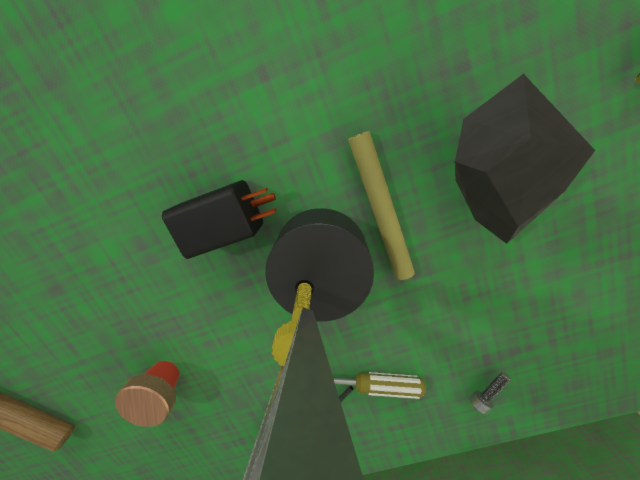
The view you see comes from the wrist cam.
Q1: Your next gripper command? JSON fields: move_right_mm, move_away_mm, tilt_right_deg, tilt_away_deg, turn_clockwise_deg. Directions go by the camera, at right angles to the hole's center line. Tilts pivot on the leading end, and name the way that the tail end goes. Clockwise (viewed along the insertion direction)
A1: {"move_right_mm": -0.1, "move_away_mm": 0.0, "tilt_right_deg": 0, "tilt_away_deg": 0, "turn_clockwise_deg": 0}
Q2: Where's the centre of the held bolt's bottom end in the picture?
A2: (304, 288)
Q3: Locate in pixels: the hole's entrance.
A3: (304, 288)
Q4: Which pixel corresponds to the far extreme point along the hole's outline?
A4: (303, 294)
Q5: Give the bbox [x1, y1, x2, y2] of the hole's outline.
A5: [297, 281, 311, 294]
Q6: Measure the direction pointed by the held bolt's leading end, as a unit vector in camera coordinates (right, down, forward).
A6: [0.03, -0.34, 0.94]
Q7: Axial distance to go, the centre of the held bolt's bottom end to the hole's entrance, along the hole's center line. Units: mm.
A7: 0.2 mm
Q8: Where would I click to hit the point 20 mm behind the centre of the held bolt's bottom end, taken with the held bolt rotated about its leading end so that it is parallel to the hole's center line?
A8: (301, 307)
